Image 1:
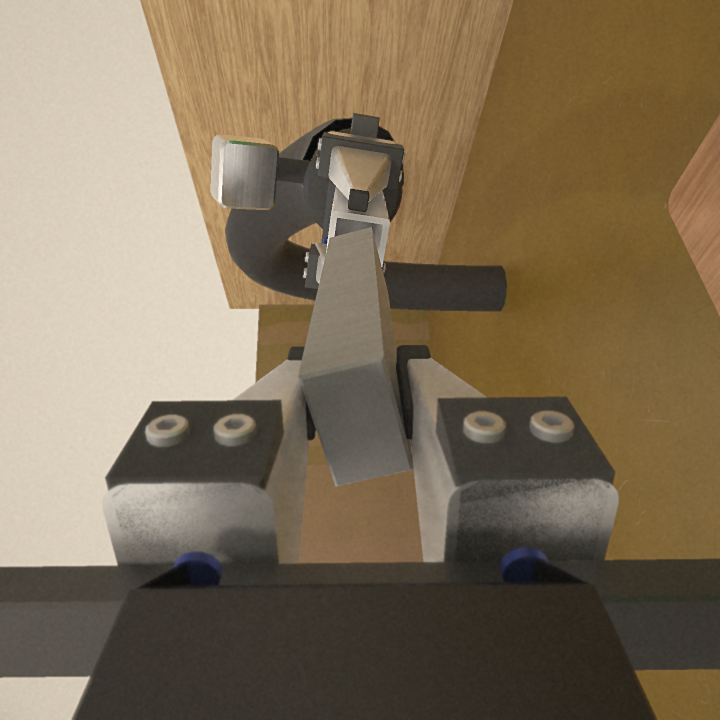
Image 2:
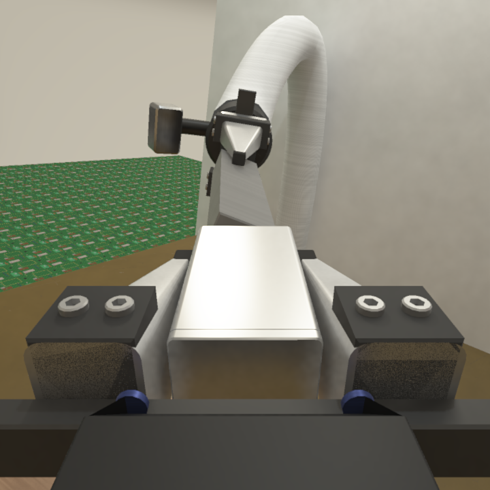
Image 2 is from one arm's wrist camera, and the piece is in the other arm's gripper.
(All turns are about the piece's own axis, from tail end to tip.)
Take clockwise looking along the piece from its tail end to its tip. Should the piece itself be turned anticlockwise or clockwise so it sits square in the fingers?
Clockwise

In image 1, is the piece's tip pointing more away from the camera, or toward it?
Away

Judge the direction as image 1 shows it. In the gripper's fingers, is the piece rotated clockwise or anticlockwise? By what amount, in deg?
14° anticlockwise
